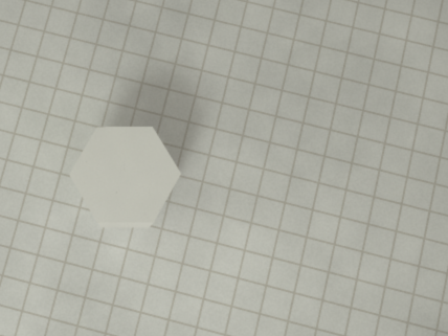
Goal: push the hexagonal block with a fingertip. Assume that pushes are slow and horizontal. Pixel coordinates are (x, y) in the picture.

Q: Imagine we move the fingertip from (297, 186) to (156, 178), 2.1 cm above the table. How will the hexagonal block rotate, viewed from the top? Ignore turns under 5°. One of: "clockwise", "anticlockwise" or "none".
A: none
